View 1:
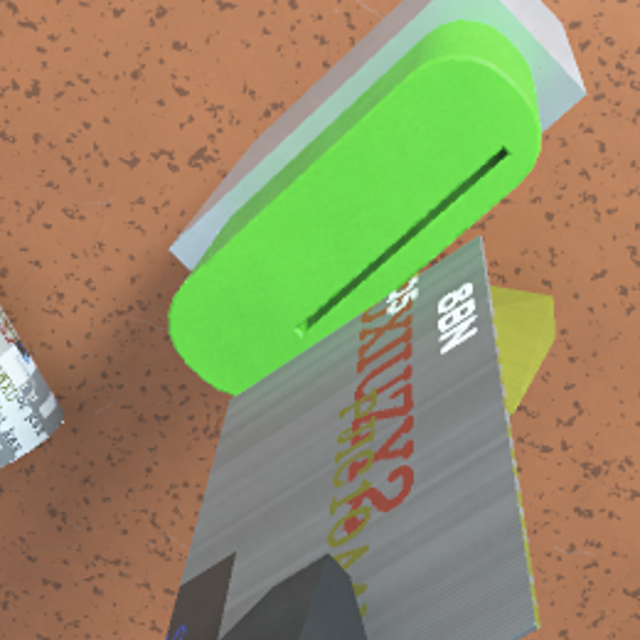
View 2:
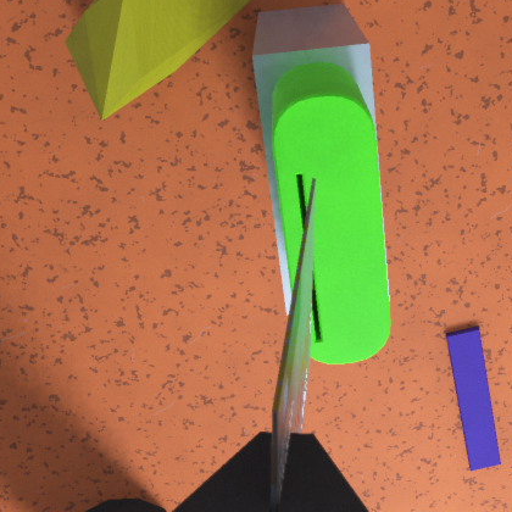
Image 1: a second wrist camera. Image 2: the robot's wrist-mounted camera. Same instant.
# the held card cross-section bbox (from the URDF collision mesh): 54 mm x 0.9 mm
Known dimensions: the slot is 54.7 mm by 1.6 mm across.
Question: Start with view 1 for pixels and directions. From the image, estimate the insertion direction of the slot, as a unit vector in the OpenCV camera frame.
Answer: [0.07, -0.27, 0.96]
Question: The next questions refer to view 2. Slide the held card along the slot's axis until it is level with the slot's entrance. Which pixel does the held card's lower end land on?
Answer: [307, 235]
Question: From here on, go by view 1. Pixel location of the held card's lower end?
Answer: [352, 321]
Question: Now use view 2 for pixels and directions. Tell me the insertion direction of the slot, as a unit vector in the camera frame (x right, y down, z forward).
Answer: [-0.09, -0.33, 0.94]
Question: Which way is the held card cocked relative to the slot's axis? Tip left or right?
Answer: right
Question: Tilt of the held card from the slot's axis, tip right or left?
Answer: right
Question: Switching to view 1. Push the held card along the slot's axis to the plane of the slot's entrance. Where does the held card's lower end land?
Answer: [367, 270]
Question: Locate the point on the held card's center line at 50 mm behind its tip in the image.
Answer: [334, 513]
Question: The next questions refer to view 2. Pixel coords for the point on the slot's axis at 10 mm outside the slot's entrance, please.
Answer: [310, 277]
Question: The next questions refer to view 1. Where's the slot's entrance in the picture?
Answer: [399, 244]
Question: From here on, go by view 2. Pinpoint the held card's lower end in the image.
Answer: [311, 274]
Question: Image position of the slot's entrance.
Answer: [309, 261]
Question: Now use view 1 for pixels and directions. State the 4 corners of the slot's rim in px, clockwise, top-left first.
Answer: [299, 327], [500, 151], [506, 157], [305, 333]
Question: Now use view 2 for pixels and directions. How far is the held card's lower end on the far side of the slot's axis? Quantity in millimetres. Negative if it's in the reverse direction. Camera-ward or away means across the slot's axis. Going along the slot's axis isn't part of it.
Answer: -8.2
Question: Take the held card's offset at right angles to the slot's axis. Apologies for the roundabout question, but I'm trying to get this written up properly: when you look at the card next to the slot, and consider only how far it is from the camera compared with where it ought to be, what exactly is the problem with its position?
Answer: It's too close to the camera
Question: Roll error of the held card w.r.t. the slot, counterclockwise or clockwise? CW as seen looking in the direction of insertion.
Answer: clockwise
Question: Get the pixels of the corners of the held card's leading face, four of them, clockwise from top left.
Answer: [312, 183], [315, 183], [310, 357], [306, 357]
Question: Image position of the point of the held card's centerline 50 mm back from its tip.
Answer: [294, 401]
